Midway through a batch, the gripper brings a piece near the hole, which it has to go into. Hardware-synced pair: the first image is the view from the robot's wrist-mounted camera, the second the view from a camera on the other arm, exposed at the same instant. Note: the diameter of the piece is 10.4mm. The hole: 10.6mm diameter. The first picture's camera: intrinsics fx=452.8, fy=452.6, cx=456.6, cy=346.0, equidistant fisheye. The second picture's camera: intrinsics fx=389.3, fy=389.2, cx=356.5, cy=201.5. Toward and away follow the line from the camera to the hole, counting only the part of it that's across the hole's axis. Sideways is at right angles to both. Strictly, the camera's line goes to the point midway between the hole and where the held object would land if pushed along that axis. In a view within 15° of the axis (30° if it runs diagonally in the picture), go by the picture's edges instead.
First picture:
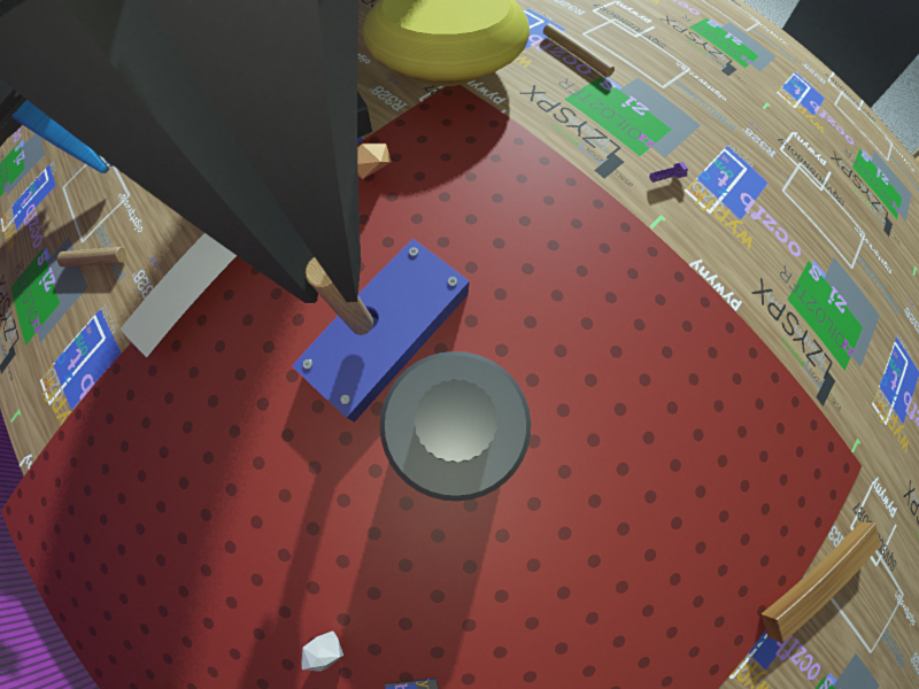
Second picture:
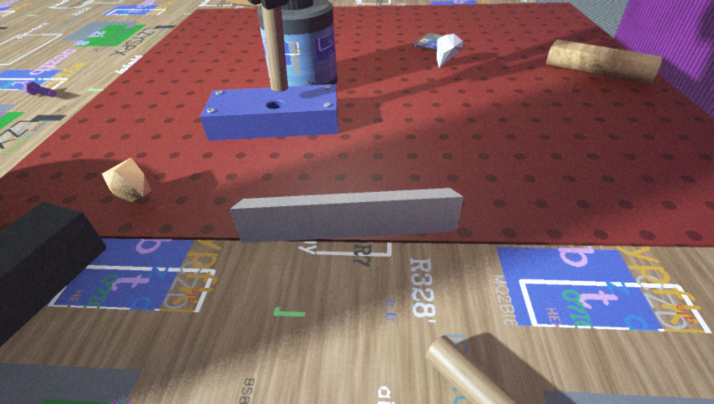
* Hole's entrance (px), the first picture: (365, 318)
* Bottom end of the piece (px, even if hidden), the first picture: (361, 323)
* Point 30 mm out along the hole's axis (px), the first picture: (352, 292)
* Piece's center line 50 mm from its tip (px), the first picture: (332, 284)
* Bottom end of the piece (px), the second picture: (279, 88)
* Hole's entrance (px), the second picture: (275, 104)
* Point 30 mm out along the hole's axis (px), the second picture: (266, 56)
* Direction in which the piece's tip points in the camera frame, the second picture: [-0.03, 0.78, 0.63]
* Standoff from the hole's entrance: 8.5 mm
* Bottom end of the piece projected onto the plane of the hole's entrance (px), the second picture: (282, 101)
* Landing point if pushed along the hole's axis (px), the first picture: (365, 329)
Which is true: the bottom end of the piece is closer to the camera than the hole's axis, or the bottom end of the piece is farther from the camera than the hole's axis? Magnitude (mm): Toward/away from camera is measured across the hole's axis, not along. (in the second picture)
Farther, 2.6 mm
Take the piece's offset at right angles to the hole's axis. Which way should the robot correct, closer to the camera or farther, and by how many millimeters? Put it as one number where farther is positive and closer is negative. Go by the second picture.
-2.6 mm
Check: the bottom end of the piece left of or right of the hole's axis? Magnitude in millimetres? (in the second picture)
Right, 4.5 mm
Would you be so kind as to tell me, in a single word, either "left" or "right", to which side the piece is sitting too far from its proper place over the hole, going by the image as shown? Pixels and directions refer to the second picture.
right
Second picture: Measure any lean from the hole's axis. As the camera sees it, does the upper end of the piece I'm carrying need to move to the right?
No
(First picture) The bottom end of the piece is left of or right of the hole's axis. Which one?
Left
